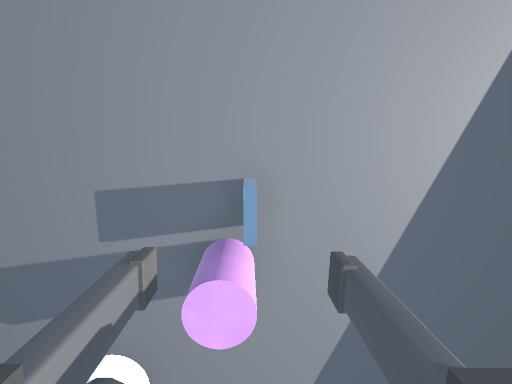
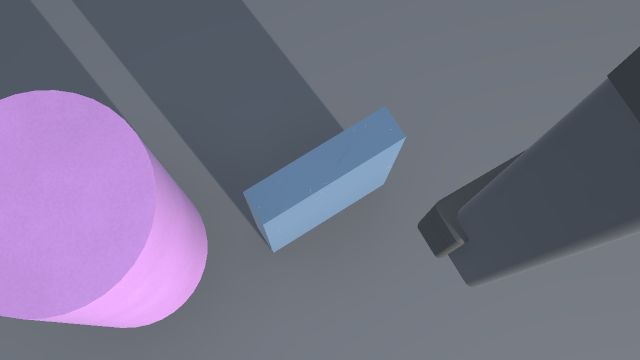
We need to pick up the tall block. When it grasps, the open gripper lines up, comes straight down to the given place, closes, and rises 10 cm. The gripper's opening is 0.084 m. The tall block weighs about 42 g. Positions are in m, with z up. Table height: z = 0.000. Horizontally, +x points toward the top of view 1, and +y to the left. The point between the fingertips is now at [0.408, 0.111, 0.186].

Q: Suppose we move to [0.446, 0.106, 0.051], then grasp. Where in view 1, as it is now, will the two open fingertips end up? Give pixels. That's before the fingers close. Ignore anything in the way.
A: [205, 168] and [294, 171]

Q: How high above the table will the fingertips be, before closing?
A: 0.051 m

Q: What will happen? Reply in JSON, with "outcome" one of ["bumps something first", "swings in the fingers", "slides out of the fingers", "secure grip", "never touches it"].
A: {"outcome": "never touches it"}
